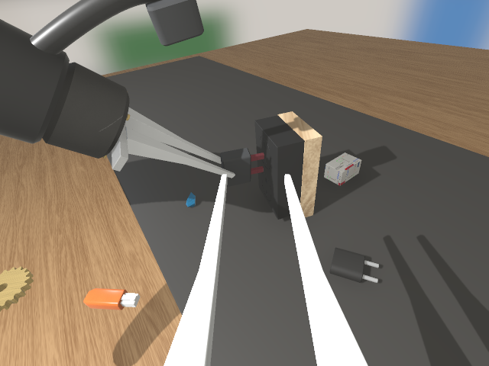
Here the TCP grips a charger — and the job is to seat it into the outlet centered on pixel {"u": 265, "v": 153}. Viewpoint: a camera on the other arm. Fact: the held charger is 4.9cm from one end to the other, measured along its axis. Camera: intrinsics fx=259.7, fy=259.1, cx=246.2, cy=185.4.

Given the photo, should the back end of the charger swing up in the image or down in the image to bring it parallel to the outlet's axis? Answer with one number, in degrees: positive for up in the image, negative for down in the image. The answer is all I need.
-3

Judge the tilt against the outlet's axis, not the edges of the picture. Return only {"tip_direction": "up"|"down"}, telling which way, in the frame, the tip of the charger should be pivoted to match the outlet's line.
{"tip_direction": "up"}

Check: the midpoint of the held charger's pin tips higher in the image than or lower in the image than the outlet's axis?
Lower

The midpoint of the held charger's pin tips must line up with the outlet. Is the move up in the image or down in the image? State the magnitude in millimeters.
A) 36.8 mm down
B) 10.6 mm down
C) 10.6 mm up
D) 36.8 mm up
C

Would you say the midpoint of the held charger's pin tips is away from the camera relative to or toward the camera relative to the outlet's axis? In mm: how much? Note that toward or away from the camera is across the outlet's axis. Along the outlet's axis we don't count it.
Unclear from this view: somewhere between 22.0 mm toward and 4.0 mm toward. A closer look or another angle would help.

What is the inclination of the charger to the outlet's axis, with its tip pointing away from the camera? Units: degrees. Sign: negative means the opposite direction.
-2
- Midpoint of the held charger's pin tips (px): (263, 162)
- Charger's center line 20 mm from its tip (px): (247, 165)
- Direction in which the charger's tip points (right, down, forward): [0.96, -0.21, 0.16]
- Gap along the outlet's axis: 9.3 mm
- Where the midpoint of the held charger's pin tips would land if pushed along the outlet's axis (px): (270, 160)
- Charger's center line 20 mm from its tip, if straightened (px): (247, 166)
